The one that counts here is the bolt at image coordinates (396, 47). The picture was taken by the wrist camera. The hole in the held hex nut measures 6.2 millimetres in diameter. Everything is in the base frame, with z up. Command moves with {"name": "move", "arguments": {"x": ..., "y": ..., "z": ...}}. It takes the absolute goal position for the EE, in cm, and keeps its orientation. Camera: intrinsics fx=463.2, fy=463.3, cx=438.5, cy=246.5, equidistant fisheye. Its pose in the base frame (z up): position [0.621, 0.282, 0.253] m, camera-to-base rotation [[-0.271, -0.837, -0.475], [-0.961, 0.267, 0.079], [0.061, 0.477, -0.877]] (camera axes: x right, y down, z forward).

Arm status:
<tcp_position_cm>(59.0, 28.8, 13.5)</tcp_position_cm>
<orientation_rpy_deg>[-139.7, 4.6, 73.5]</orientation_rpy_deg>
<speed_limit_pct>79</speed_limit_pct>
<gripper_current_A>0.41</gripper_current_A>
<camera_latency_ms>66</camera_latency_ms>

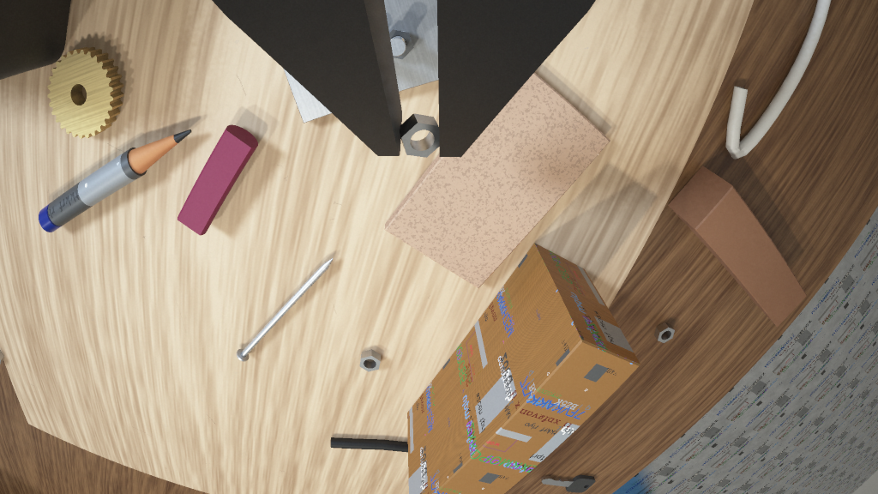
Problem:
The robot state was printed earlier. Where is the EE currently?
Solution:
(59.0, 28.8, 13.5)

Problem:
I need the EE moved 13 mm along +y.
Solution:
{"name": "move", "arguments": {"x": 59.0, "y": 30.1, "z": 13.5}}

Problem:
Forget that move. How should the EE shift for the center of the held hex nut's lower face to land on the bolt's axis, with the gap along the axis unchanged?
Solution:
{"name": "move", "arguments": {"x": 61.1, "y": 28.8, "z": 13.5}}
